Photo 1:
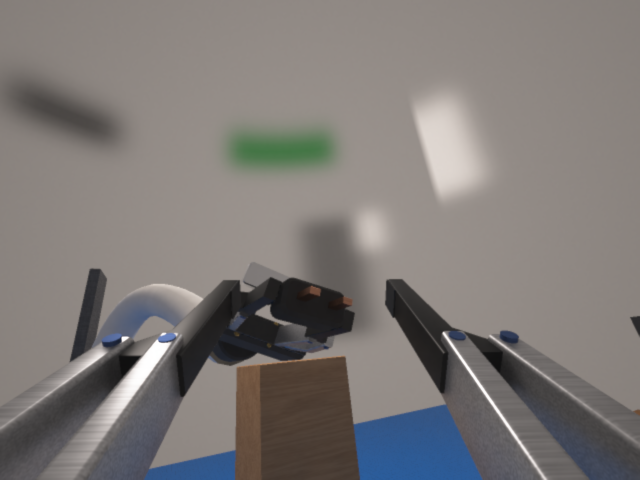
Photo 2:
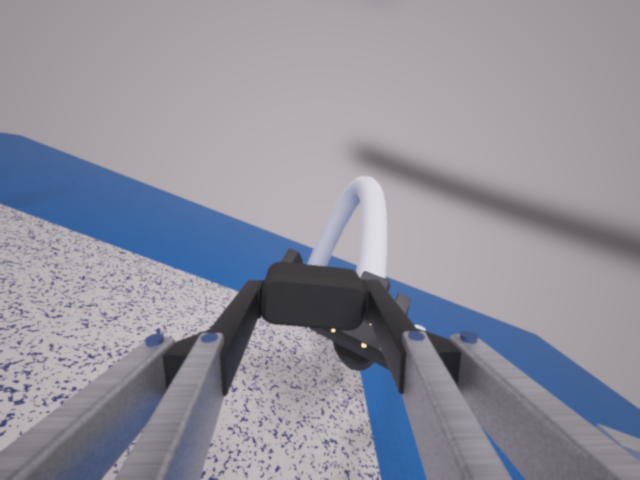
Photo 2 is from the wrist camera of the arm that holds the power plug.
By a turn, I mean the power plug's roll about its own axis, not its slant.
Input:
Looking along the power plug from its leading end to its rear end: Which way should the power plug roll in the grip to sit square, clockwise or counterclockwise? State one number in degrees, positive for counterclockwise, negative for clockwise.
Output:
-7
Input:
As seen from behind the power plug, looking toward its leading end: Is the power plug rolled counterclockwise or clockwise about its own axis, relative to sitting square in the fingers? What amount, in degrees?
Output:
clockwise, 7 deg
